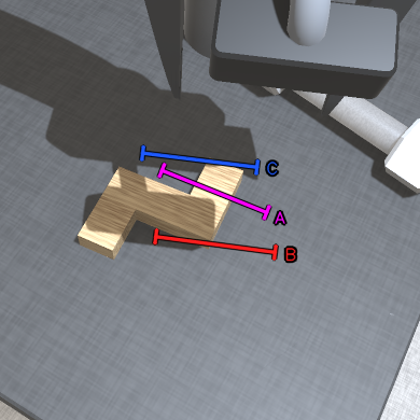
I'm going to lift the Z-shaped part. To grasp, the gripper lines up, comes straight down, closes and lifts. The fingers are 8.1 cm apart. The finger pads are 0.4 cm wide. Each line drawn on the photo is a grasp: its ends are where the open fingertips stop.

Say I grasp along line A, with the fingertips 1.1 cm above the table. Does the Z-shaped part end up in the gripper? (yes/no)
yes
